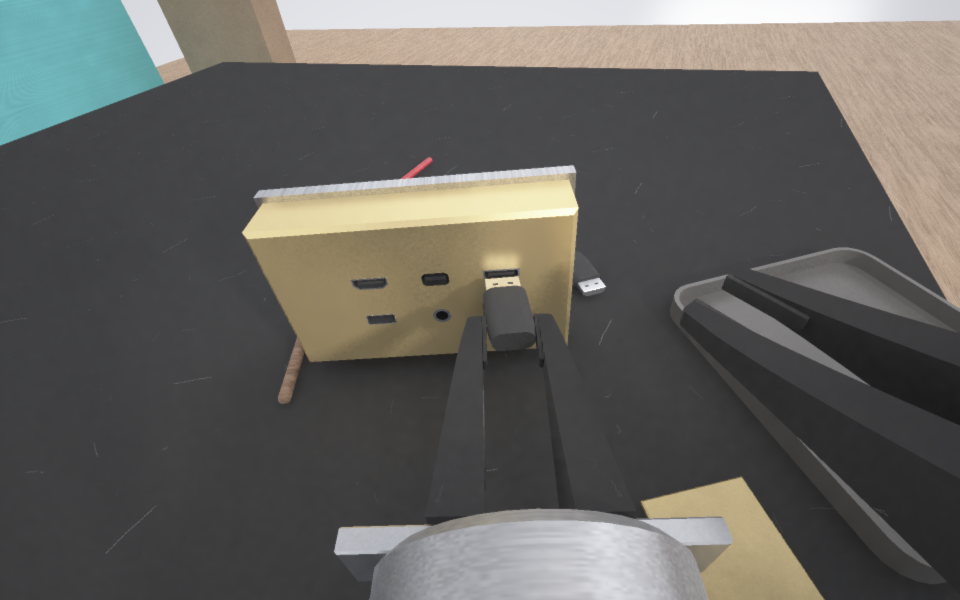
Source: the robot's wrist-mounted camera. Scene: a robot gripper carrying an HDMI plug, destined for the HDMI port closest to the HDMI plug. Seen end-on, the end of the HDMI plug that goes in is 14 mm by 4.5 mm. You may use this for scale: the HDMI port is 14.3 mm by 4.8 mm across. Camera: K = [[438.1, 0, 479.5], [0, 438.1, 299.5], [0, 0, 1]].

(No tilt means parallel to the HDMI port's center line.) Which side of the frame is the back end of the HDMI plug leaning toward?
Right
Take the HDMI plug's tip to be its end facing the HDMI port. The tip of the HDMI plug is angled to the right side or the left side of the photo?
It is angled to the left side.
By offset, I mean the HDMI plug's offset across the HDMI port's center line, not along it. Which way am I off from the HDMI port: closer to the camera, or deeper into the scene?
Deeper into the scene.
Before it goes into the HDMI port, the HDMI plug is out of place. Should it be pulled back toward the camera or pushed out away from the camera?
Pulled back
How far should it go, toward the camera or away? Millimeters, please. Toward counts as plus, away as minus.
+1 mm
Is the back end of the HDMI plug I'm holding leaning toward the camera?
Yes.
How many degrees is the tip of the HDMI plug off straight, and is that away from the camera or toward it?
2°, away from the camera
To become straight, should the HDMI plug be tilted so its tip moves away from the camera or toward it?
It should be tilted so its tip moves toward the camera.
